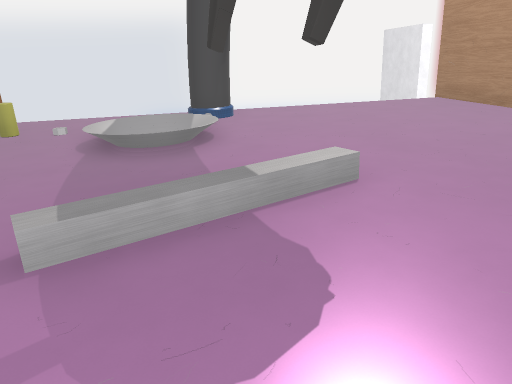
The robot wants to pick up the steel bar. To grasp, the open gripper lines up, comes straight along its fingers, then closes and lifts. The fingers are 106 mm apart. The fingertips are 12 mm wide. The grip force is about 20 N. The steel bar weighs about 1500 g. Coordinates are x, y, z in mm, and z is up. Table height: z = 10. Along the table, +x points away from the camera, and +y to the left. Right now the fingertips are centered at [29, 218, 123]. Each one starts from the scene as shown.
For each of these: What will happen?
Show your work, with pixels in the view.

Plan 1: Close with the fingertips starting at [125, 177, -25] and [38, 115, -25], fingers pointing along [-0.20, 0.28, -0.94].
Open fingertips: [301, 197] and [386, 228]
Their height above the table: -35 mm
Way in: a finger hits the table at [403, 185].
Answer: A finger hits the table on the way in.

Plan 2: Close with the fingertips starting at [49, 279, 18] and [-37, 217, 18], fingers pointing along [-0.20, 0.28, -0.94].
Open fingertips: [188, 184] and [266, 221]
Their height above the table: 8 mm
Way in: clear.
The fingers overlap it by 20 mm from their tips.
Width at the pads: 30 mm
Once gripped, the pads press on it head-on.
Weight: about 1500 g
Center of mass: [220, 193]
The pads can hold that.
Answer: It's held firmly, and lifts cleanly.

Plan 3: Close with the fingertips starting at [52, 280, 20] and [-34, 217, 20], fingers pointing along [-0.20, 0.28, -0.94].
Open fingertips: [187, 181] and [264, 217]
Their height above the table: 10 mm
Way in: clear.
The fingers overlap it by 18 mm from their tips.
Width at the pads: 30 mm
Once gripped, the pads press on it head-on.
Weight: about 1500 g
Center of mass: [220, 193]
The pads can hold that.
Answer: It's held firmly, and lifts cleanly.
